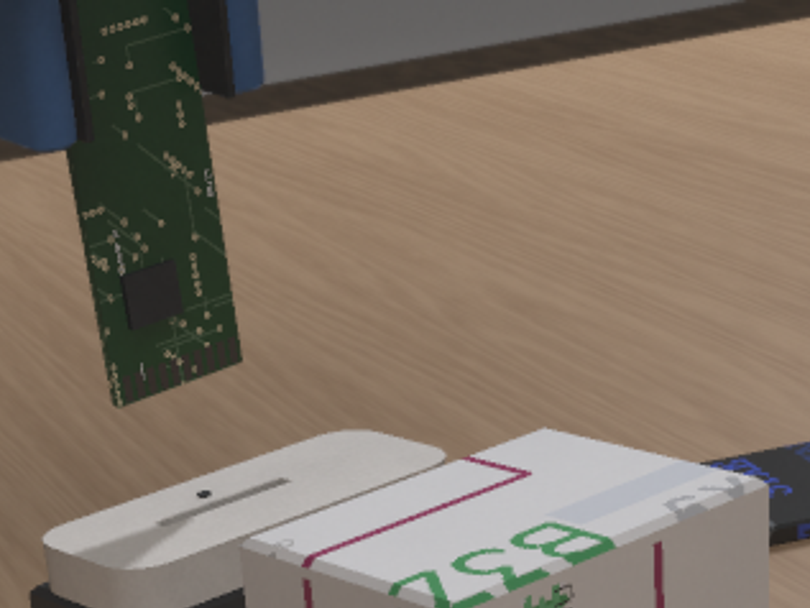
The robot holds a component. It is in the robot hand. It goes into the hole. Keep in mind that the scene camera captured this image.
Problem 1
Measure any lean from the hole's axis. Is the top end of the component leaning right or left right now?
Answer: Left
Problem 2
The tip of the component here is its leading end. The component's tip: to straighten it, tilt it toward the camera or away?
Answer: Toward, by 2°.
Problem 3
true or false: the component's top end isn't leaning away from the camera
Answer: true
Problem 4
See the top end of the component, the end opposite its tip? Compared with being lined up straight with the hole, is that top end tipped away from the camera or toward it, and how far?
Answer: Toward the camera, 2 degrees.
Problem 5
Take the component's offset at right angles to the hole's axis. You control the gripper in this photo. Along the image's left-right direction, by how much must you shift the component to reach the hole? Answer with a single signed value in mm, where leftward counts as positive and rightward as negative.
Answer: -4.2 mm
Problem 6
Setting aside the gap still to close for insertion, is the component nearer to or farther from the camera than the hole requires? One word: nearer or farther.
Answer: farther
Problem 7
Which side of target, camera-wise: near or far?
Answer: Far.
